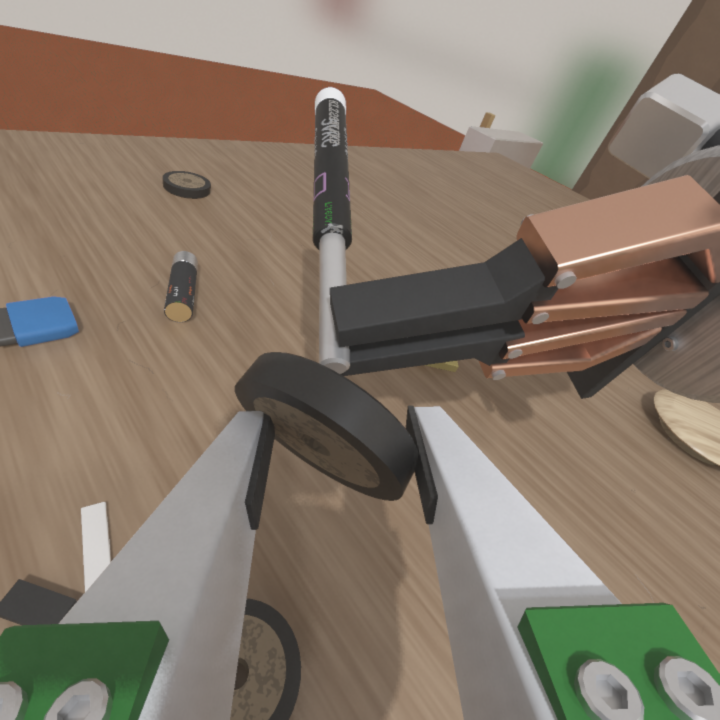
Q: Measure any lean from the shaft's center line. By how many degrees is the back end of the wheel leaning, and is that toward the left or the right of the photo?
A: 33°, toward the left.
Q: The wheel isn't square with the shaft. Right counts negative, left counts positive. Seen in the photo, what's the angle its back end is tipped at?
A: 33°
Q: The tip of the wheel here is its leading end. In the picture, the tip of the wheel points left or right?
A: right
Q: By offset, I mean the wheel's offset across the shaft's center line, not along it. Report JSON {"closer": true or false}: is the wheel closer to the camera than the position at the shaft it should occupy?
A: {"closer": true}
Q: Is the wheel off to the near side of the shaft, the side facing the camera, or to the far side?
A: near
